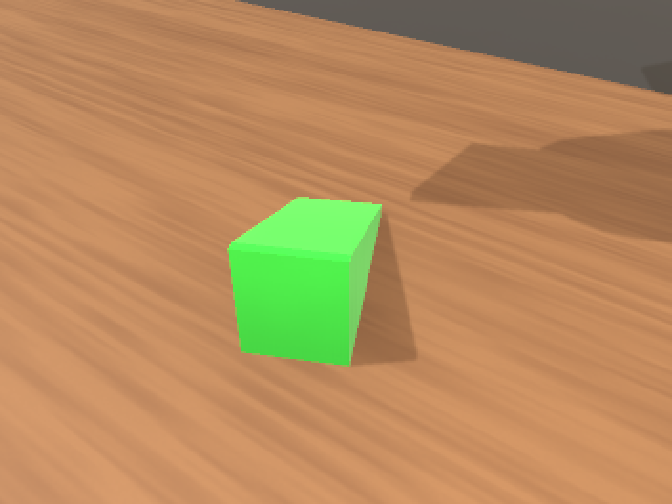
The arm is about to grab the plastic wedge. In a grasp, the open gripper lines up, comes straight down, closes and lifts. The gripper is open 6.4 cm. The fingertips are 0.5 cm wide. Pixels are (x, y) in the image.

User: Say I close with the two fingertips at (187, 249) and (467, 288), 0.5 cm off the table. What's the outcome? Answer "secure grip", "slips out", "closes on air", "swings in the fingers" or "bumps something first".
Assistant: secure grip
